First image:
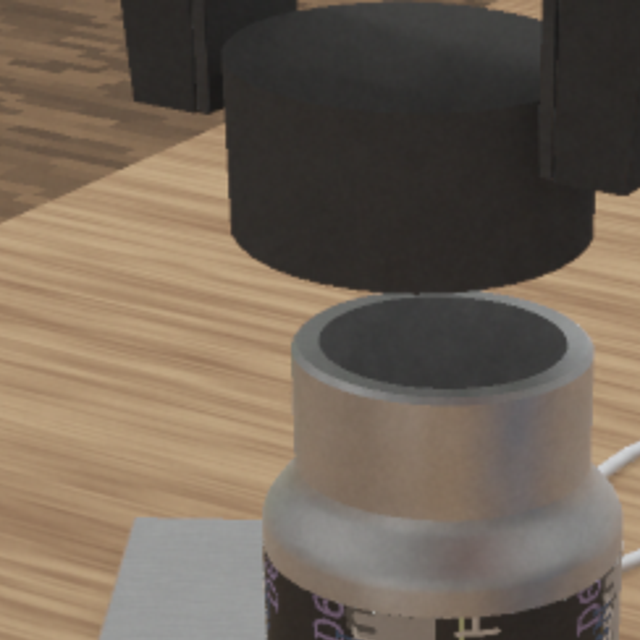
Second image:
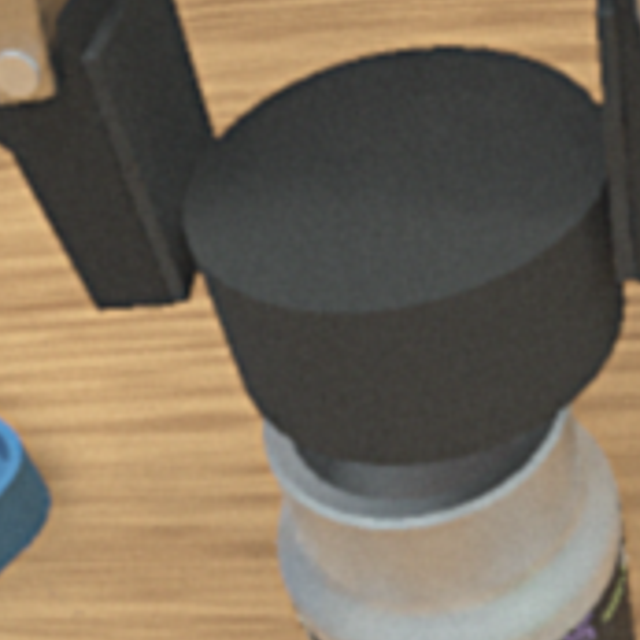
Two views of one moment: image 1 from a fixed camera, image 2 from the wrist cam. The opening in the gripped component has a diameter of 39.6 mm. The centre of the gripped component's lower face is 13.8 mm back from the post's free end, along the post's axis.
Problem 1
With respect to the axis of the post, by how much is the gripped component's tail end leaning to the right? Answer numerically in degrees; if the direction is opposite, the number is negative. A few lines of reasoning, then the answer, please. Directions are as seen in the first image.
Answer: Leading end at [413, 227]
20 mm back along its center line: [411, 66]
If it were straight, that would be at [412, 65]
The difference has a component of 0.7 px to the left
At about 8.46 px/mm, that's 0.7 / 8.46 = 0.1 mm
Its tail end leans asin(0.1 / 20) = 0° that way
So: 0

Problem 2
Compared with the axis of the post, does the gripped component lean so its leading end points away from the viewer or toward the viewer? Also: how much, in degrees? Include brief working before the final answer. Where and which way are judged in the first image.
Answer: If it were straight, the gripped component would be seen about 71° from end-on
It's seen about 70° from end-on
Its tail end leans 71 - 70 = 1° toward the viewer, so its leading end points away from the viewer
So: away, 1°

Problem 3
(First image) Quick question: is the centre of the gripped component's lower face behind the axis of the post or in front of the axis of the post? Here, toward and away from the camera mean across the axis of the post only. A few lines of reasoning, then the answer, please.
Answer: The first image: leading end at [413, 227], post at [443, 340]
The second image: leading end at [428, 315], post at [412, 397]
Let g be the gap along the axis, d the offset away from the first image's camera, and s the offset to the right in the first image
s ≈ -3.7 mm
In the first image it looks 13.7 mm out along the axis: 0.93 g + 0.37 d = 13.7
In the second image it looks 8.5 mm out along the axis: 0.69 g - 0.71 d - 0.15 s = 8.5
Solving: g = 13.8 mm, d = 2.3 mm
So: behind

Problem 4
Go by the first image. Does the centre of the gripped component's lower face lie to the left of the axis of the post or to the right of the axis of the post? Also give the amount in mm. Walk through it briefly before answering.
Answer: Leading end at [413, 227], post at [443, 340]
Gap along the axis ≈ 13.8 mm
Pushed straight on, it lands at [414, 333]
Its miss has a component of 29.2 px to the left
Scale that way ≈ 8.0 px/mm
Offset = 29.2 / 8.0 = 3.6 mm
So: left, 3.6 mm
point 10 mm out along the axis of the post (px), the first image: [443, 264]
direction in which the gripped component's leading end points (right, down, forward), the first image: [-0.05, 0.84, 0.54]
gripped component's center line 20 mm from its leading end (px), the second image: [396, 173]
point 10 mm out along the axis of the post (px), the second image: [397, 339]
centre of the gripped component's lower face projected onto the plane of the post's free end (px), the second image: [447, 397]

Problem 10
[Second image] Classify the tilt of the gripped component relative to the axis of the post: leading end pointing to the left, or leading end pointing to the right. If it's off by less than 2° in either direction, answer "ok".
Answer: ok

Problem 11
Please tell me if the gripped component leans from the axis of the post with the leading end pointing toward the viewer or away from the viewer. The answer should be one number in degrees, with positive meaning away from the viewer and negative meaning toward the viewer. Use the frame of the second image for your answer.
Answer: -1

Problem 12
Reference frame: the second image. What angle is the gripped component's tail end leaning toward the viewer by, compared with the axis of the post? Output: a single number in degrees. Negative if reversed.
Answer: -1
